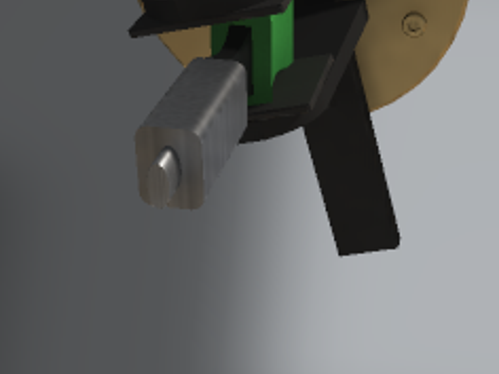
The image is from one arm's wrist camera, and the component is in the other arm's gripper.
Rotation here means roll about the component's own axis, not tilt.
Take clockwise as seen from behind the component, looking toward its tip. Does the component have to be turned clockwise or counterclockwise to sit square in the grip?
clockwise
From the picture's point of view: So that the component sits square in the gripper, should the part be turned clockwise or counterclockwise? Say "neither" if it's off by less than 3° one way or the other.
counterclockwise
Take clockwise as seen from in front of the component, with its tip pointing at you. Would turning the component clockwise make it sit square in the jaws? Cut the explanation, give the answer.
no
